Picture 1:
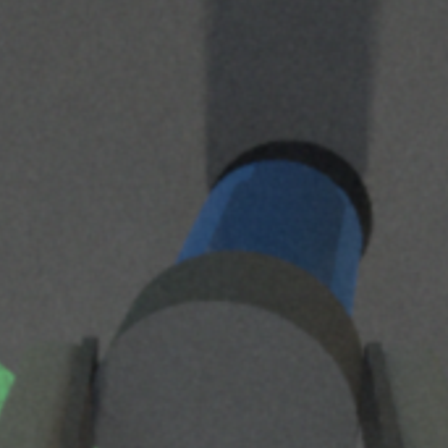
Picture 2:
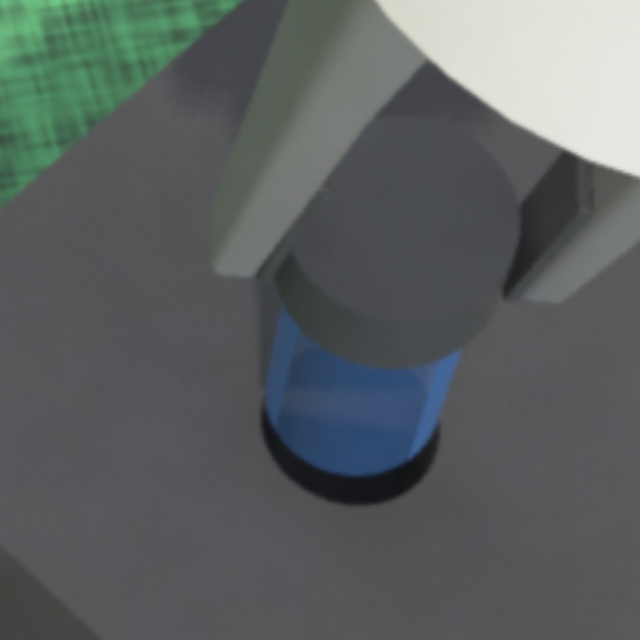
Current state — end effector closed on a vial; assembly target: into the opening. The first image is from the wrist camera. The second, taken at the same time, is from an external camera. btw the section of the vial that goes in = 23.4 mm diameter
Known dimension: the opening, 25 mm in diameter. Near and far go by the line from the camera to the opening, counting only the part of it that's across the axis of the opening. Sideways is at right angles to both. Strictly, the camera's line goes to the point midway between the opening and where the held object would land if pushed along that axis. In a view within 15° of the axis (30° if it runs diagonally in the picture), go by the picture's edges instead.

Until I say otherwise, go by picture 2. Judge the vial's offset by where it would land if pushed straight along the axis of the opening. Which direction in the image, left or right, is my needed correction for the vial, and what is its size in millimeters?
Right, 1.3 mm

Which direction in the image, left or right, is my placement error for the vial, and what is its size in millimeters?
Left, 1.3 mm

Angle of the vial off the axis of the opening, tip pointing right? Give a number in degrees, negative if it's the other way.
+5

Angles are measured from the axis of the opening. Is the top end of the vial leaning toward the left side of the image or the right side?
Left side

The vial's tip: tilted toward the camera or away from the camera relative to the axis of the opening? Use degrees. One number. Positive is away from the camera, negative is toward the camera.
+5

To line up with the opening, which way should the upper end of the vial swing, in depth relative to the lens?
Away from the lens
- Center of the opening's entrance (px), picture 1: (288, 221)
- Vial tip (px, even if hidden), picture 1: (278, 237)
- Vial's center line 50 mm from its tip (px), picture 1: (227, 405)
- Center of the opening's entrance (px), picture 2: (349, 423)
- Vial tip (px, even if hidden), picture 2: (351, 399)
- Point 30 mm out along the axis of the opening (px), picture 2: (401, 325)
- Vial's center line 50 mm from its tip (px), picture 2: (397, 233)
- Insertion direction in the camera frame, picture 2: [-0.03, 0.41, 0.91]
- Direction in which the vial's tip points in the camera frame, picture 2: [0.08, 0.39, 0.92]
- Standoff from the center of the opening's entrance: 7.4 mm
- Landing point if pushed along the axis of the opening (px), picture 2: (339, 422)
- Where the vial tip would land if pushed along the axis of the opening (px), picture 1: (278, 220)
